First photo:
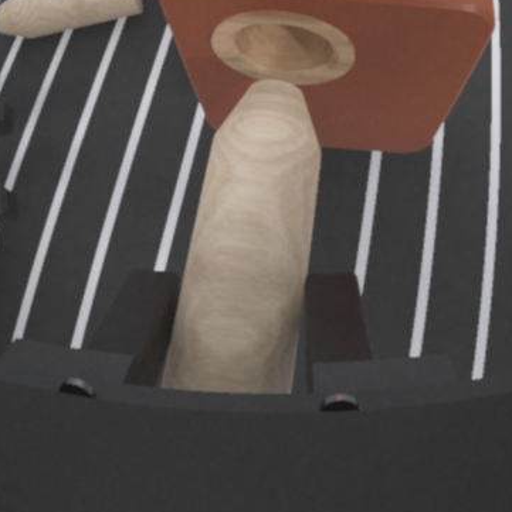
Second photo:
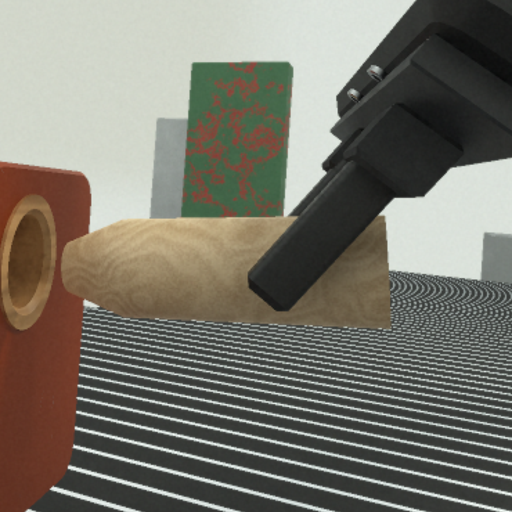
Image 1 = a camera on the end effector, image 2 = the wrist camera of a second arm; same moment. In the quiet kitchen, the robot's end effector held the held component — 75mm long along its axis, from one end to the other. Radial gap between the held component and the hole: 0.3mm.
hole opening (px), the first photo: (282, 53)
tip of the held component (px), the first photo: (276, 94)
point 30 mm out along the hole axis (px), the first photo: (265, 165)
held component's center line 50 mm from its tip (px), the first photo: (242, 296)
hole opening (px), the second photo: (30, 261)
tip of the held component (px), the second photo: (70, 267)
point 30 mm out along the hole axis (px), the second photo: (138, 275)
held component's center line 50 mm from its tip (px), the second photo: (268, 269)
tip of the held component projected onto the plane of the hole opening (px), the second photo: (30, 262)
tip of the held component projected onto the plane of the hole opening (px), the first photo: (282, 53)

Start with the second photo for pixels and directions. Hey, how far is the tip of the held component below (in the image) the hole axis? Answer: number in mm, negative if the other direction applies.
0

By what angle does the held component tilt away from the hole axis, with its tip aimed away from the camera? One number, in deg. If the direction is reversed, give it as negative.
+1

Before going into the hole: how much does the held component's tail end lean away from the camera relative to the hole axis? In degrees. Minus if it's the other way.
-1

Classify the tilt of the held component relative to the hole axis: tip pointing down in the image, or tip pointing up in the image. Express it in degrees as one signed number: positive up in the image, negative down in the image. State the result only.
-6

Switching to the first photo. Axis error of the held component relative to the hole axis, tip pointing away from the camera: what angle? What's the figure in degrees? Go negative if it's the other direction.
+6

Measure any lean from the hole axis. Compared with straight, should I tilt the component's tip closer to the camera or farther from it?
Closer to the camera.
